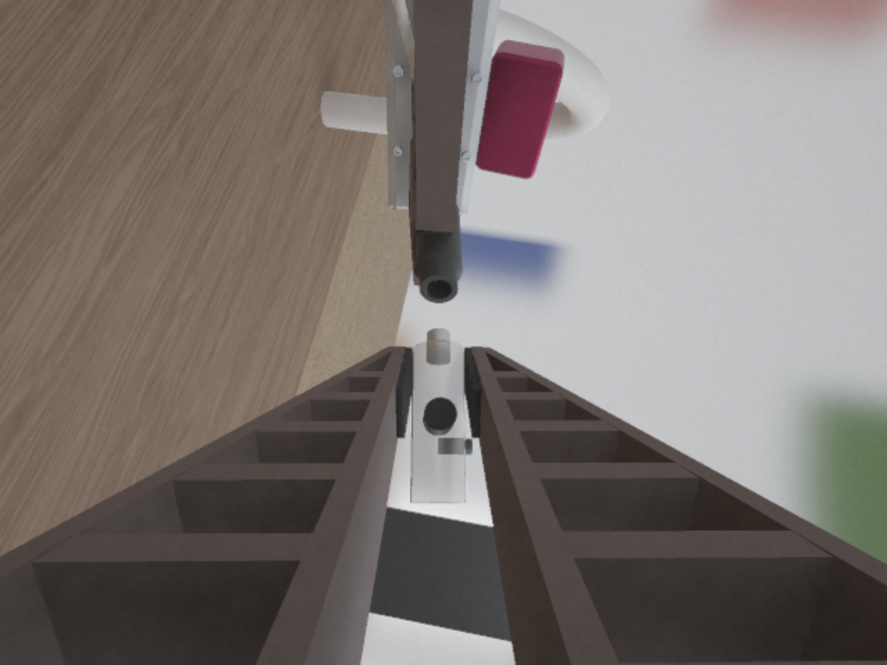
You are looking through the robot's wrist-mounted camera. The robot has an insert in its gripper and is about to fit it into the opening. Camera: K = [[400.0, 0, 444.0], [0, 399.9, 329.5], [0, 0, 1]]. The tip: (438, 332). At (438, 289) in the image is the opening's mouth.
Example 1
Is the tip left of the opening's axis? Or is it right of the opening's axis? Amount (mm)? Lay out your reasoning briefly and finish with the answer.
Tip at (438, 332), opening at (438, 289)
Gap along the axis ≈ 12.1 mm
Pushed straight in, it lands at (438, 299)
Its miss has a component of 0.3 px left
Scale that way ≈ 3.61 px/mm
Offset = 0.3 / 3.61 = 0.1 mm
Answer: 0.1 mm left
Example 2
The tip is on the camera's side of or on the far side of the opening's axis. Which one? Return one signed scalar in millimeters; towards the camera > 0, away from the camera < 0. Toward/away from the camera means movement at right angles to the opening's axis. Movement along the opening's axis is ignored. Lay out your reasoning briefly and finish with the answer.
Tip at (438, 332), opening at (438, 289)
Gap along the axis ≈ 12.1 mm
Pushed straight in, it lands at (438, 299)
Its miss has a component of 9.8 px away from the camera
Scale that way ≈ 2.57 px/mm
Offset = 9.8 / 2.57 = 3.8 mm
Answer: -3.8
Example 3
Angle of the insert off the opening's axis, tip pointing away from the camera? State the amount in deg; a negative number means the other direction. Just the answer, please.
-15
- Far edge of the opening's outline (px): (438, 298)
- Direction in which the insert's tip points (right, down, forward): [0.00, -0.90, 0.43]
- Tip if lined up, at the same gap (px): (438, 323)
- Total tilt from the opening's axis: 15°
